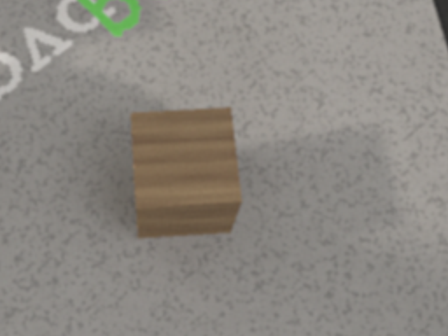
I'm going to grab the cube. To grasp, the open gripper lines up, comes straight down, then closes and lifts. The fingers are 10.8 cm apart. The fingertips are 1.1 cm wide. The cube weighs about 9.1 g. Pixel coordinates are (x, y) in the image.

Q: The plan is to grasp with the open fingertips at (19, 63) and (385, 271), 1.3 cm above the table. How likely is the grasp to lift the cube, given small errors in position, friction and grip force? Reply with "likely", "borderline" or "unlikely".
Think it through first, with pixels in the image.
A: Way in: clear.
The fingers overlap it by 1.1 cm from their tips.
Width at the pads: 3.3 cm
Once gripped, the pads press on it about 10° from head-on.
Weight: about 9.1 g
Center of mass: (182, 175), 0.4 cm horizontally from the middle of where it's gripped
The pads can hold that.
Answer: likely
